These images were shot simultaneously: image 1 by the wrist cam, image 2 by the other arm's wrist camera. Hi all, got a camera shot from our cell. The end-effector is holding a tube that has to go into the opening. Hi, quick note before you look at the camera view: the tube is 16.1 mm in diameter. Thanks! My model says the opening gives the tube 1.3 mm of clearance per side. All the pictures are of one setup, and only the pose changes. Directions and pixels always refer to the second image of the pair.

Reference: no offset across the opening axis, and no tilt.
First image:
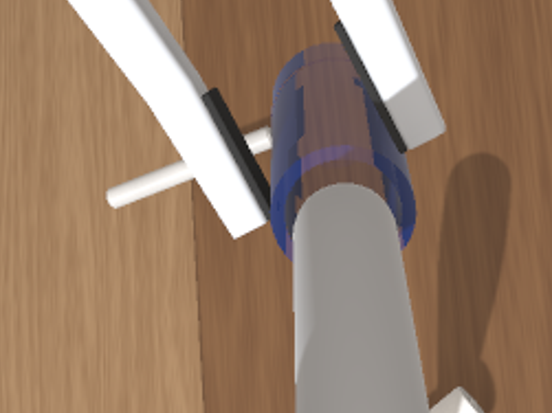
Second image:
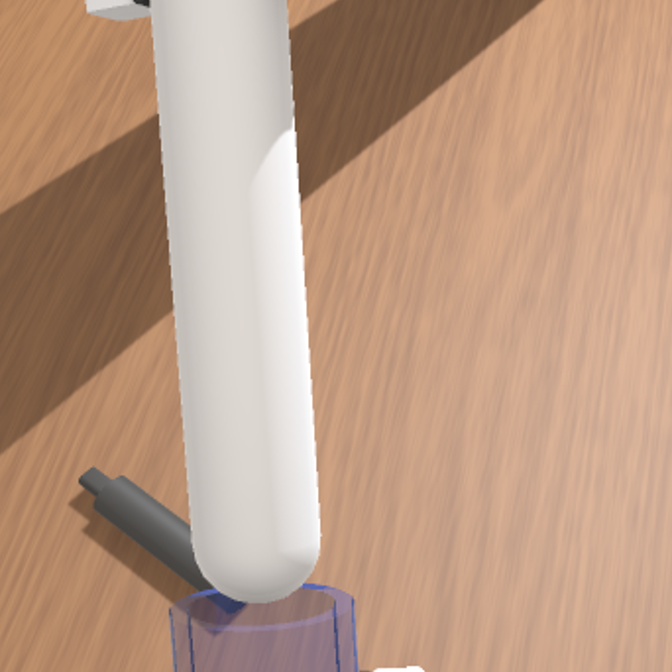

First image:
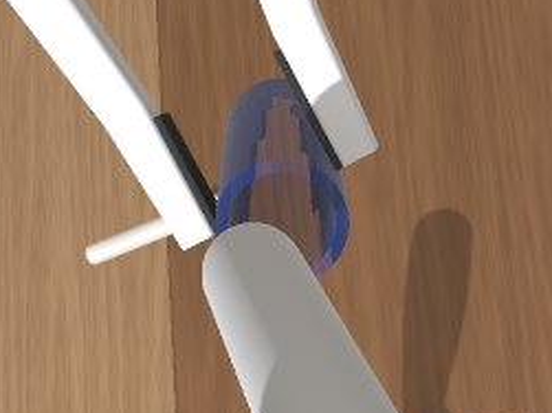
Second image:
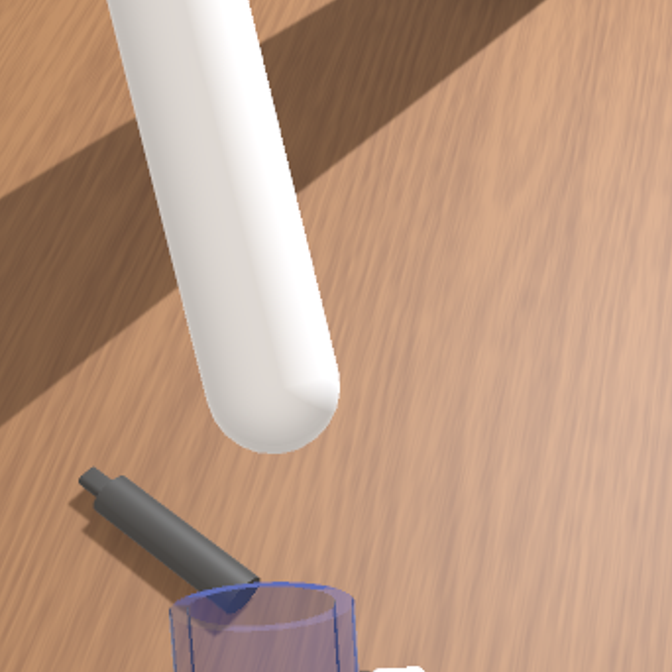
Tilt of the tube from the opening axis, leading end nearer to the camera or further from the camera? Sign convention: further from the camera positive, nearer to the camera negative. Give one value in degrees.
-3
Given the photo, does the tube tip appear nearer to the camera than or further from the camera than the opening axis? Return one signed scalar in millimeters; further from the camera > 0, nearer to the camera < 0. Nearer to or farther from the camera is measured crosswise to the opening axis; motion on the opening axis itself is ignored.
-4.0
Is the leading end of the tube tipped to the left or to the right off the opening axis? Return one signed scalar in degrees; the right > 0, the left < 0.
+10
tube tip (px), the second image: (288, 450)

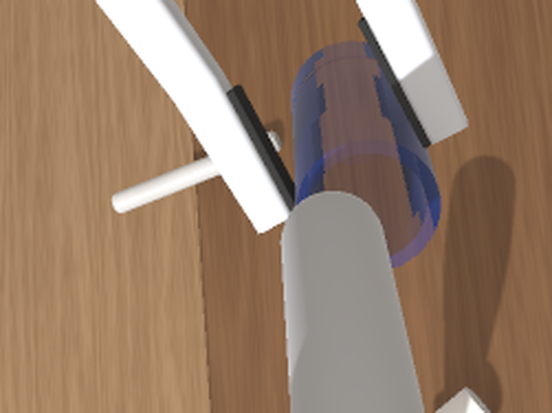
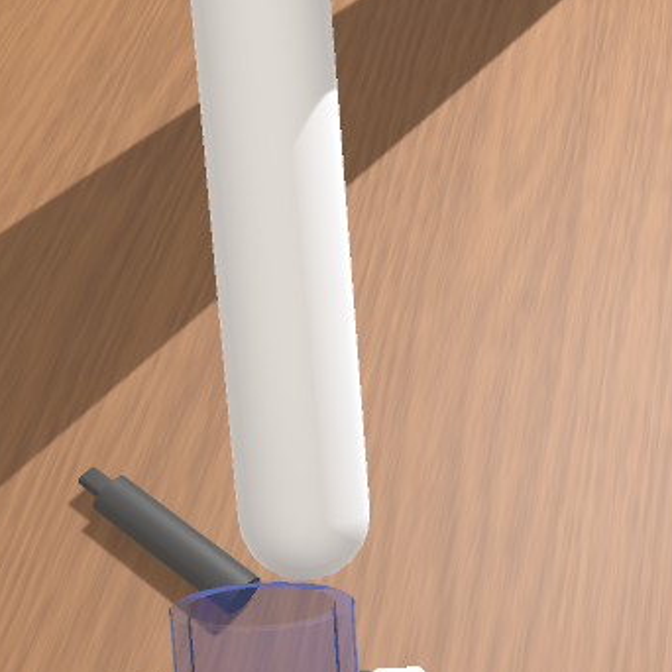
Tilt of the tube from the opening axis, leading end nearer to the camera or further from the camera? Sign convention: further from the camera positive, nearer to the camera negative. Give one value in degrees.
0
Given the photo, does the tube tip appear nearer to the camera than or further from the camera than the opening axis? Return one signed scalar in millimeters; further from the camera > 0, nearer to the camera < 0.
-1.9
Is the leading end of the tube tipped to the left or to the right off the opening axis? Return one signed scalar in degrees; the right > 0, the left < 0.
+1
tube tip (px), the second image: (308, 576)

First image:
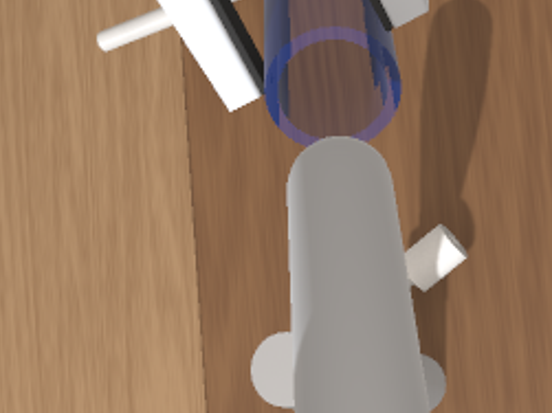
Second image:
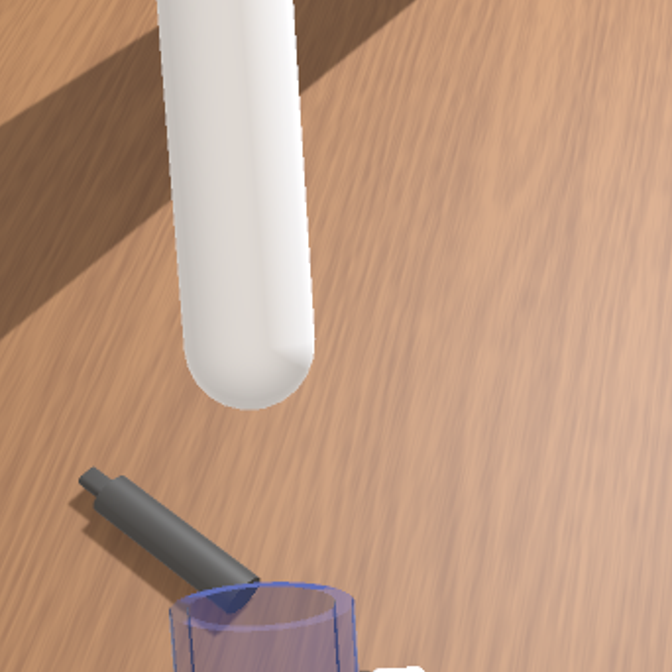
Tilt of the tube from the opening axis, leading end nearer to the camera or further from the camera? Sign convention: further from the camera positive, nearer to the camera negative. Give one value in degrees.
0
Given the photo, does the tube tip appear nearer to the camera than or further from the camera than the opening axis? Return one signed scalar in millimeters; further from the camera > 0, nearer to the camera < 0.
+1.0
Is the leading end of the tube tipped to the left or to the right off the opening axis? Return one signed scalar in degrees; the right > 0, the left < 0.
0
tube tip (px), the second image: (253, 408)

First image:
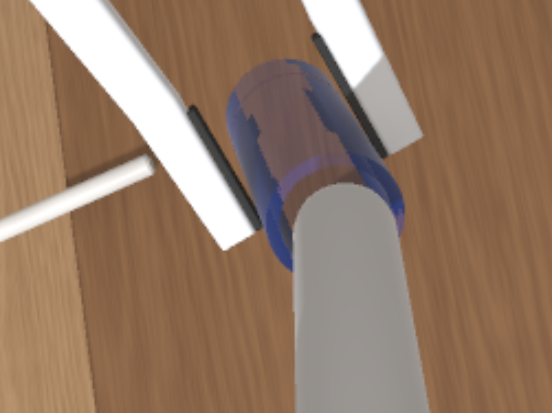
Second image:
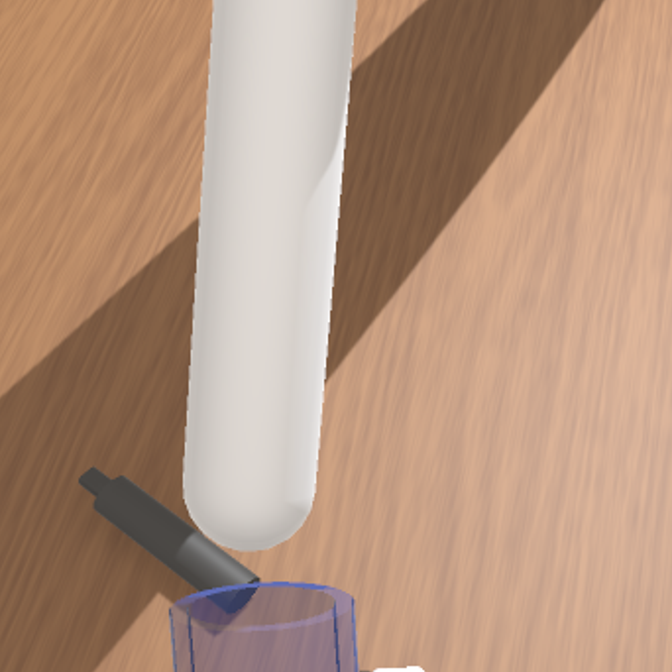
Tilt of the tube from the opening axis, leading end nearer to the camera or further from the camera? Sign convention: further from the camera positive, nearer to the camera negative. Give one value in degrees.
+3
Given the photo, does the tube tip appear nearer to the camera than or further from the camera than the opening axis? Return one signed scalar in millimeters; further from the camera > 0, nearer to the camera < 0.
-3.6
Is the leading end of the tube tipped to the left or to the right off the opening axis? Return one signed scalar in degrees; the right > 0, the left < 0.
-8
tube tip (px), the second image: (244, 547)
